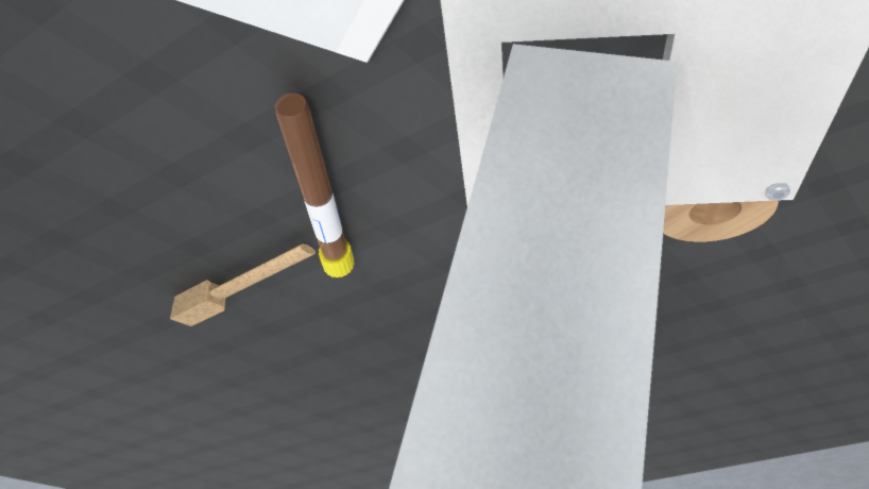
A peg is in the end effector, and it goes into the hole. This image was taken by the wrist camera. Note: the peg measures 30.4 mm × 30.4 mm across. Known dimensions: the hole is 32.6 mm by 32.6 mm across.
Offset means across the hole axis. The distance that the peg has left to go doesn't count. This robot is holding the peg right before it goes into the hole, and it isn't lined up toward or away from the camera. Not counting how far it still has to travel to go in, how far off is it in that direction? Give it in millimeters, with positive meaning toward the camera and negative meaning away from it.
+1 mm

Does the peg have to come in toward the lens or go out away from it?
out

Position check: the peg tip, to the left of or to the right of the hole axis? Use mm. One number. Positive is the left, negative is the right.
-1

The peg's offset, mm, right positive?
1 mm

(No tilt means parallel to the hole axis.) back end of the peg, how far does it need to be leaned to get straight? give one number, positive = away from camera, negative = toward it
+7°
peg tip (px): (589, 110)
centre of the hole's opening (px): (583, 94)
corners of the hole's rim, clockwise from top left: (501, 42), (675, 33), (653, 138), (506, 145)
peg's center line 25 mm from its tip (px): (571, 208)
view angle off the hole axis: 50°
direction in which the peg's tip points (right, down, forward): [0.20, -0.76, 0.62]
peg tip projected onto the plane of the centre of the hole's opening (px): (586, 91)
